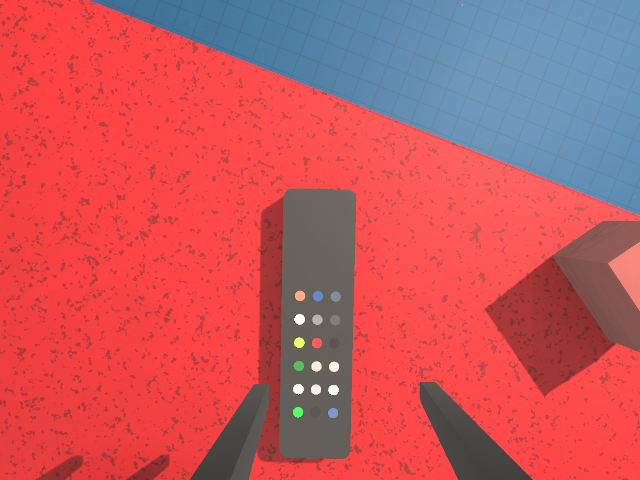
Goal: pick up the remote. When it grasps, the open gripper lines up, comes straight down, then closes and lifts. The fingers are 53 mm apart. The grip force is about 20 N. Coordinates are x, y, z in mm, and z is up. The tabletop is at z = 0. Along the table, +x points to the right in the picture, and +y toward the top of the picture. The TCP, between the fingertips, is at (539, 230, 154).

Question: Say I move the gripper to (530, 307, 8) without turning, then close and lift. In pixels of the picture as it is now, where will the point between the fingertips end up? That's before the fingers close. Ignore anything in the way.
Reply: (319, 197)

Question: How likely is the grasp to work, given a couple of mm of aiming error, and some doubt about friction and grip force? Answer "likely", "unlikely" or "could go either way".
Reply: likely
